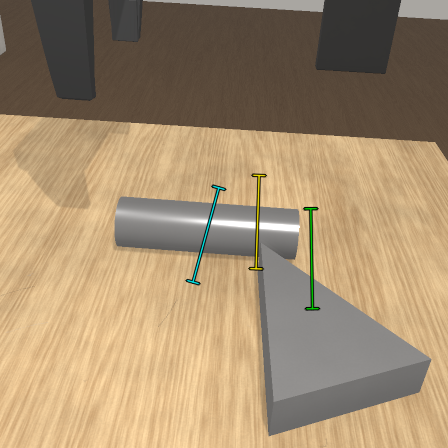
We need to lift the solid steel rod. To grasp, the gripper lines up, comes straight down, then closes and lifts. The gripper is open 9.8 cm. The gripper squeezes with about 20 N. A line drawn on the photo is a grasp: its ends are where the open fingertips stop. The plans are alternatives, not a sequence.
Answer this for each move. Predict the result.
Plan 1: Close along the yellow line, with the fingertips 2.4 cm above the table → It slips out of the fingers as they lift.
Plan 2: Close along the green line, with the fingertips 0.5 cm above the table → A finger hits the triangular solid steel block on the way in.
